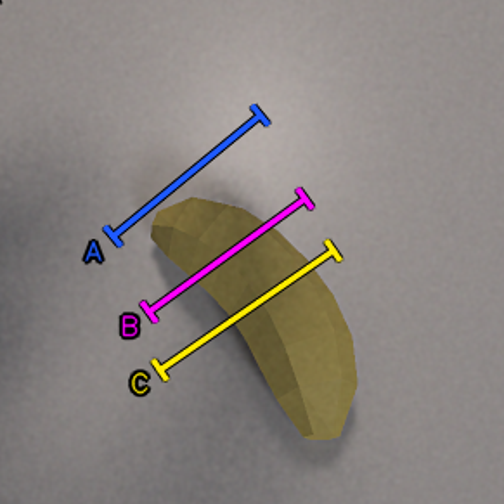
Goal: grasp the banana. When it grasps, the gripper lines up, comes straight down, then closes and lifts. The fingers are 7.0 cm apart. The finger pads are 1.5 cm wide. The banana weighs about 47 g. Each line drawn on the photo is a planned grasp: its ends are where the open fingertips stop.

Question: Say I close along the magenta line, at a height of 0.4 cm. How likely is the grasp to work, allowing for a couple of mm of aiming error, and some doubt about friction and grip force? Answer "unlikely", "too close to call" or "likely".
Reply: likely
